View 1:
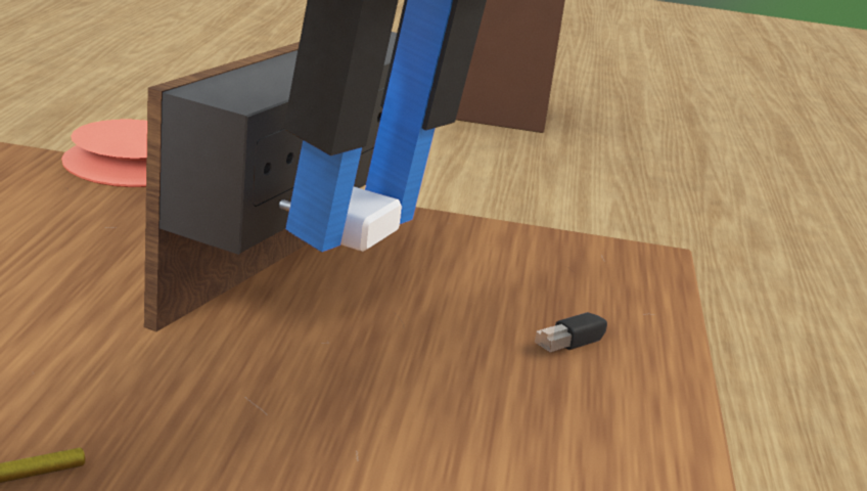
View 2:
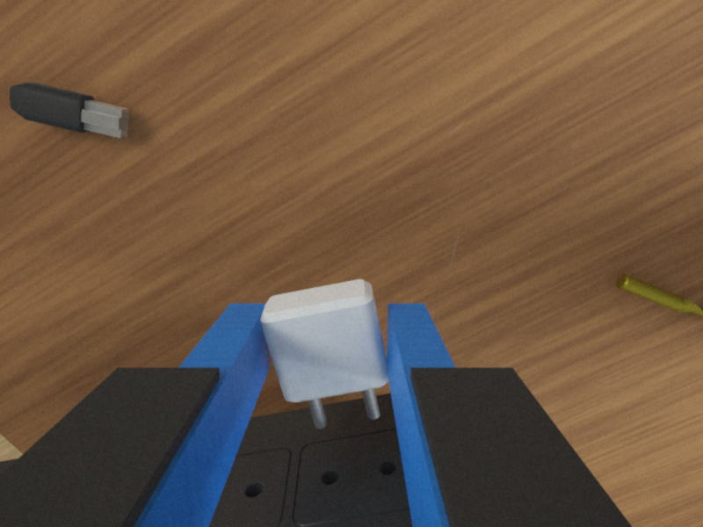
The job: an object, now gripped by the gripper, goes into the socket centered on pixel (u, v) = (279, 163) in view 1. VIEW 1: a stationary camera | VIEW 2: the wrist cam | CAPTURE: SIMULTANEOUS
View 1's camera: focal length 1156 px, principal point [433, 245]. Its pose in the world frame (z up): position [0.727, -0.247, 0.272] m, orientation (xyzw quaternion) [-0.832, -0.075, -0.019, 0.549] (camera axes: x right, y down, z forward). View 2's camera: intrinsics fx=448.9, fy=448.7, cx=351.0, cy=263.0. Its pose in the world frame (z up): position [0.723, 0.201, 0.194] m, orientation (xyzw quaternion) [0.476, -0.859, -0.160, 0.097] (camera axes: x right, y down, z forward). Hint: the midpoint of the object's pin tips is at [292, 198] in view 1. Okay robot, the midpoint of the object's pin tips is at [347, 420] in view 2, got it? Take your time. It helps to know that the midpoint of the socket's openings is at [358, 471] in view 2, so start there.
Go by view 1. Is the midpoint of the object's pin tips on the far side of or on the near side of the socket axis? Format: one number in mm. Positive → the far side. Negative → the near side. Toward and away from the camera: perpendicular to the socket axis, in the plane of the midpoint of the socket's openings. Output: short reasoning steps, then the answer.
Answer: View 1: tip at [292, 198], socket at [279, 163]
View 2: tip at [347, 420], socket at [358, 471]
Let g be the gap along the axis, d the offset away from view 1's camera, and s the offset downward in view 1
s ≈ 14.0 mm
In view 1 it looks 10.4 mm out along the axis: 0.87 g + 0.5 d - 0.01 s = 10.4
In view 2 it looks 0.8 mm across the axis (right is positive): -0.83 d + 0.56 s = 0.8
Solving: g = 7.2 mm, d = 8.5 mm
Answer: +8.5
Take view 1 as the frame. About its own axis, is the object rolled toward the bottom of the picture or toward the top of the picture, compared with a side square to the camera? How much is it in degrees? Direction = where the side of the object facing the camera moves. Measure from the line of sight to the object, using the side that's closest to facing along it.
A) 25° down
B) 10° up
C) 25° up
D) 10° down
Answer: A
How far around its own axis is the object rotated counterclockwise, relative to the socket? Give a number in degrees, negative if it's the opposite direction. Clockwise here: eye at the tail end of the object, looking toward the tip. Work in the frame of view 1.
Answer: 0
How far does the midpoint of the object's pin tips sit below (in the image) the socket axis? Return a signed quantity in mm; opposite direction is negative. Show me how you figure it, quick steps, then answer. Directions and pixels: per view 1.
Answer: Tip at [292, 198], socket at [279, 163]
Gap along the axis ≈ 7.2 mm
Pushed straight in, it lands at [279, 194]
Its miss has a component of 29.6 px toward the bottom of the picture
Scale that way ≈ 2.11 px/mm
Offset = 29.6 / 2.11 = 14.0 mm
Answer: +14.0
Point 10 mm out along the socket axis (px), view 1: [297, 168]
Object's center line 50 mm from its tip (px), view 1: [384, 226]
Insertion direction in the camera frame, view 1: [-0.89, -0.27, 0.37]
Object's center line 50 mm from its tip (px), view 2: [315, 295]
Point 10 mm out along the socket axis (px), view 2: [352, 448]
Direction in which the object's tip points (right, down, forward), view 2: [0.20, 0.91, 0.36]
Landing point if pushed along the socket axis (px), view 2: [351, 436]
